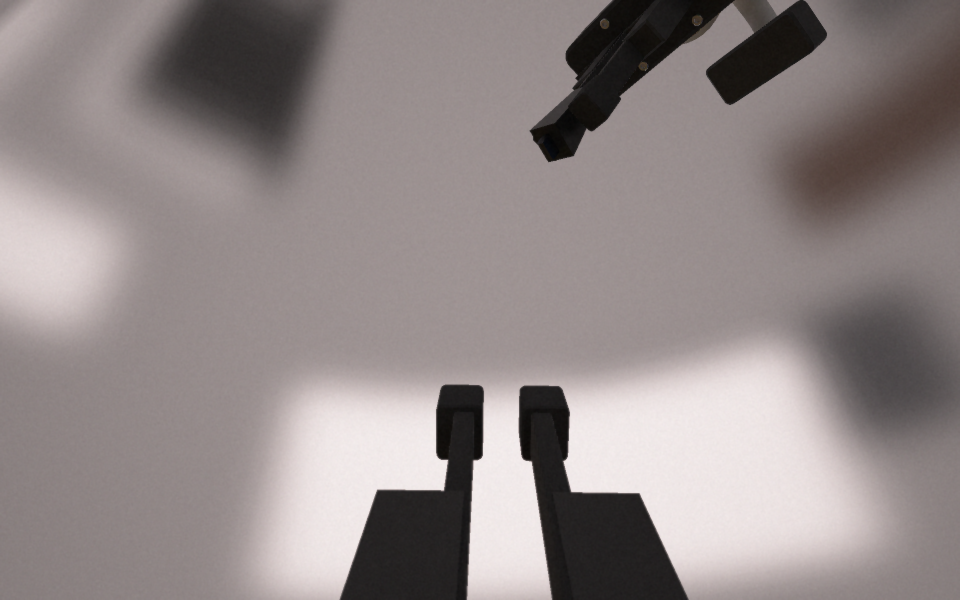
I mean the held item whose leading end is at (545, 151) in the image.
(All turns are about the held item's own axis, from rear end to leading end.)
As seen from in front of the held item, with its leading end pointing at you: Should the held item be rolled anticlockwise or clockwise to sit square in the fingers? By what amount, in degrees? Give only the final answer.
anticlockwise, 19°

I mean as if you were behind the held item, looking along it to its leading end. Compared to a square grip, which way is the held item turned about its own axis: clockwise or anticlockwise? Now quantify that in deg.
anticlockwise, 19°

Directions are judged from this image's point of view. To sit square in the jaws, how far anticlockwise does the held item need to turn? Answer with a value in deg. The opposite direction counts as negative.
+19
